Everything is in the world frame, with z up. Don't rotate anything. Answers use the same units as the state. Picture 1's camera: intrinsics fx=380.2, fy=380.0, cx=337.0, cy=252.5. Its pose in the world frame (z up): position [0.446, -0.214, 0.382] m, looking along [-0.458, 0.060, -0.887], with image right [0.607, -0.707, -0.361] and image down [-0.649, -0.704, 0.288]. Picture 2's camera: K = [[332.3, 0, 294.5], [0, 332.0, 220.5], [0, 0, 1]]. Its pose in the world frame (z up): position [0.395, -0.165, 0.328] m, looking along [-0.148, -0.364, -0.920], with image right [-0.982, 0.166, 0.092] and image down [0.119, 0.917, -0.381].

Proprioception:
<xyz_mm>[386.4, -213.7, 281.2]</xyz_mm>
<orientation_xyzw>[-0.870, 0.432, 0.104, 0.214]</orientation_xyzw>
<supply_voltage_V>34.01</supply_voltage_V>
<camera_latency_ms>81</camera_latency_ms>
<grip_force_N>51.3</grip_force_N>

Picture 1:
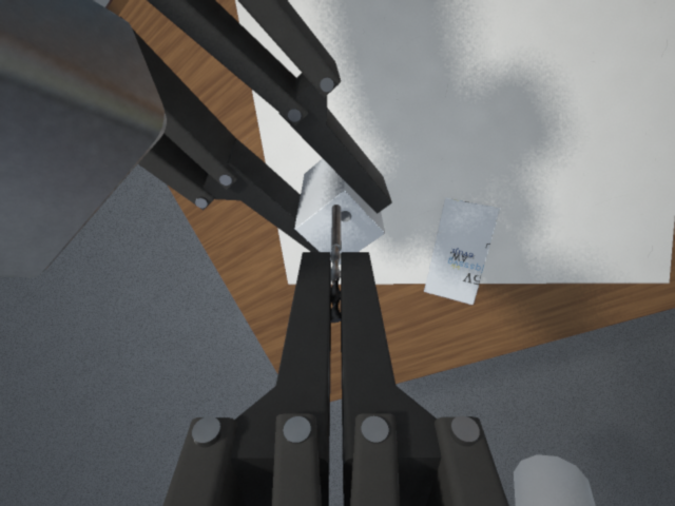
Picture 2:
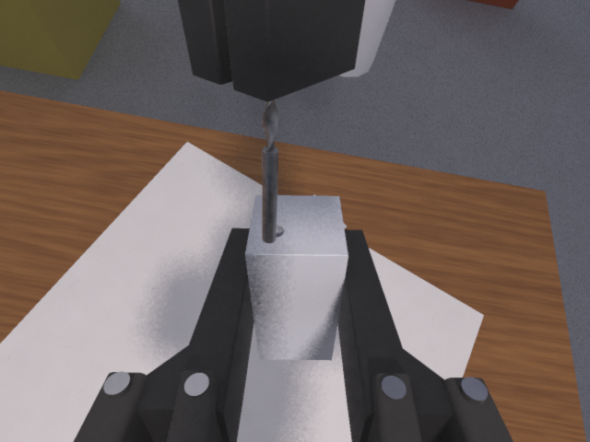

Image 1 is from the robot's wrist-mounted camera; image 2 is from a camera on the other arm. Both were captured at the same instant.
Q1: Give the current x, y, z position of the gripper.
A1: [386.4, -213.7, 281.2]

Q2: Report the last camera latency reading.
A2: 81 ms

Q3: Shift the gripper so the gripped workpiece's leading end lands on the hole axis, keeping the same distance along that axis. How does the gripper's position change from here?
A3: [-2.3, -5.5, -2.9]
